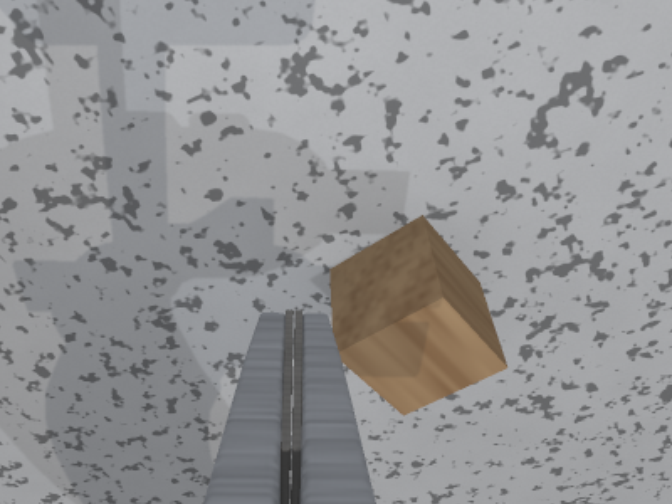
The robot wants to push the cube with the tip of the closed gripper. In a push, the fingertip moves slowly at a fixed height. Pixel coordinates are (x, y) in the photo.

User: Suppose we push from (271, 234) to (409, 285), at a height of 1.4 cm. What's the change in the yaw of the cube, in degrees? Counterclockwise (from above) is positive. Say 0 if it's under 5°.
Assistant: -15
